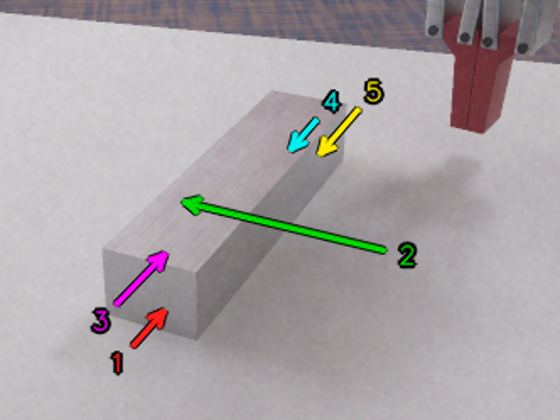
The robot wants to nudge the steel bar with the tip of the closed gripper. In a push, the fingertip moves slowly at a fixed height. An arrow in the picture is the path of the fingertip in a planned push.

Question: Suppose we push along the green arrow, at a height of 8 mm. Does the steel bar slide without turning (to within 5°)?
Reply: No.
